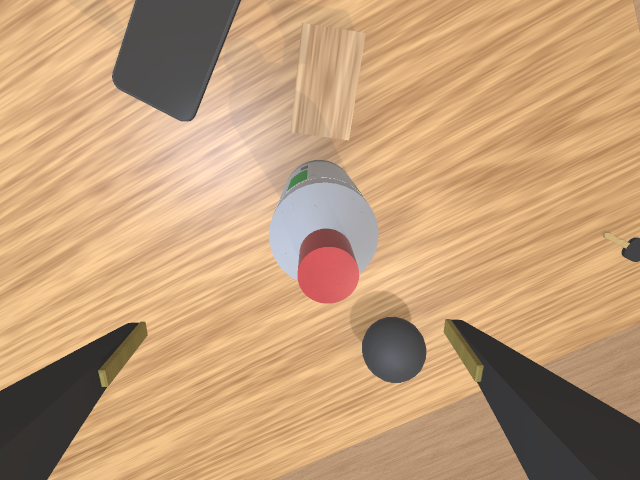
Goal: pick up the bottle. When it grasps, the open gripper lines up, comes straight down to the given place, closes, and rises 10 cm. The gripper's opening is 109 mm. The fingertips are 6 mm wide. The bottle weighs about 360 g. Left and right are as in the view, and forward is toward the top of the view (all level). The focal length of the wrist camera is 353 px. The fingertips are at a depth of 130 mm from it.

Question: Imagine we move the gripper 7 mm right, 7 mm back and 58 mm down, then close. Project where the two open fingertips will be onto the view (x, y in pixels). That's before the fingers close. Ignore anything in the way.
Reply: [210, 278] and [415, 277]

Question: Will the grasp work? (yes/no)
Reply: no
